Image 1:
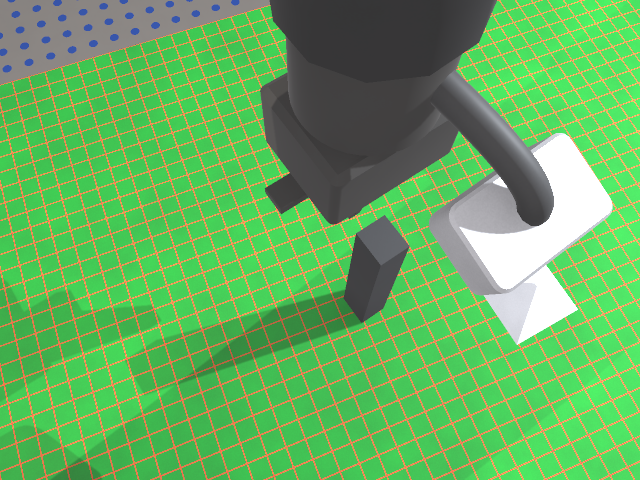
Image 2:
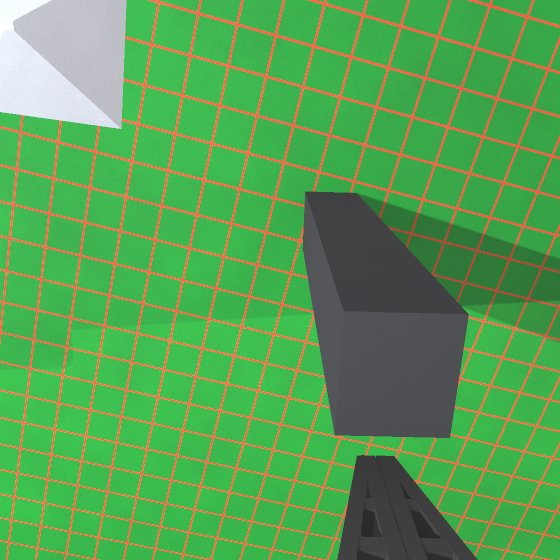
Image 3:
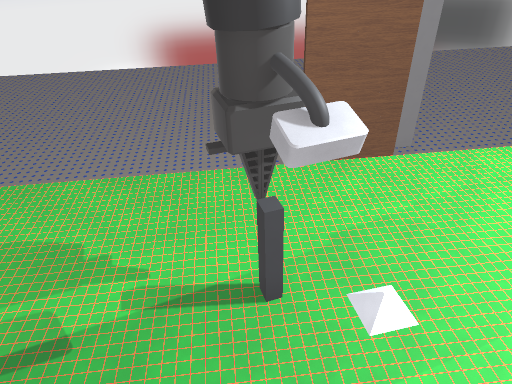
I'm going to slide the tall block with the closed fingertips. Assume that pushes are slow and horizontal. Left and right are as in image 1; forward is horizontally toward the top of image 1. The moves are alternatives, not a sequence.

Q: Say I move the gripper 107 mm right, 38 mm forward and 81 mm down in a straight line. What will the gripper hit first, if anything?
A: Nothing

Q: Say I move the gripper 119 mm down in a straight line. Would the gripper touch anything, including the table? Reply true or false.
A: true

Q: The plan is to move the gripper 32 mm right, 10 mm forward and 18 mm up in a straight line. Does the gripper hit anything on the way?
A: No.

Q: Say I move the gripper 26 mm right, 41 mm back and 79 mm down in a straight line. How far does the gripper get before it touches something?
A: About 22 mm

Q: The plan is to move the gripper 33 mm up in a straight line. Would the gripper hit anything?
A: No.
